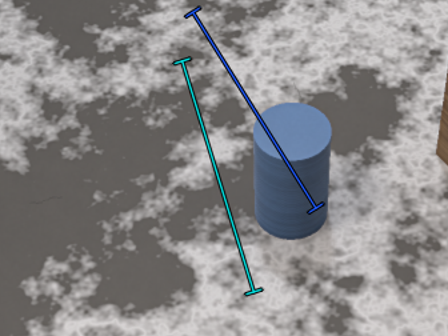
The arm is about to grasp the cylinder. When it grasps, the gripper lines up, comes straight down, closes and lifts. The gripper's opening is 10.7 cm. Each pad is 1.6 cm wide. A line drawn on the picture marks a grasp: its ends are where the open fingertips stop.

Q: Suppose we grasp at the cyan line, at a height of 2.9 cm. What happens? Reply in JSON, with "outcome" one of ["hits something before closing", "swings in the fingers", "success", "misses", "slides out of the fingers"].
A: {"outcome": "misses"}
